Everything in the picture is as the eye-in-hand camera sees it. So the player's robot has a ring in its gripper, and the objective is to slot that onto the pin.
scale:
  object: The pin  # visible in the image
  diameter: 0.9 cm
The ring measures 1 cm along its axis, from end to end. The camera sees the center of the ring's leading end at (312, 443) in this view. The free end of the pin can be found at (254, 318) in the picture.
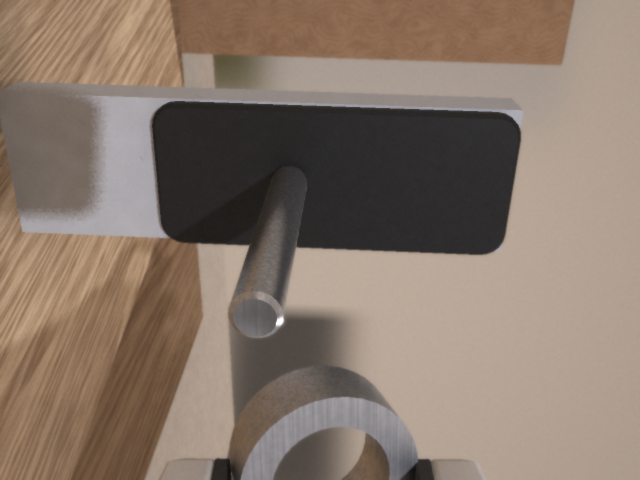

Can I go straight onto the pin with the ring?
Not yet. Tilt the ring's rear end 16° left and 14° away from the camera, pivoting on its leading end. Shift the ring 1.19 cm left and 1.17 cm toward the camera. Then guide it straight on.
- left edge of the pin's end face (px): (232, 314)
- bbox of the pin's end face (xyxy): [232, 298, 276, 336]
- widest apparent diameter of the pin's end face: 44 px
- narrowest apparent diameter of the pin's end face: 37 px
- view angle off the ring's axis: 34°
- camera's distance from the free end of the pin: 10.4 cm
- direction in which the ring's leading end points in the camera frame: [-0.26, -0.23, 0.94]
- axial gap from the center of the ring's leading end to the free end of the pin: 1.33 cm
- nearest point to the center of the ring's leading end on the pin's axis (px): (242, 368)
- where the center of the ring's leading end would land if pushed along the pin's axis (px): (317, 386)
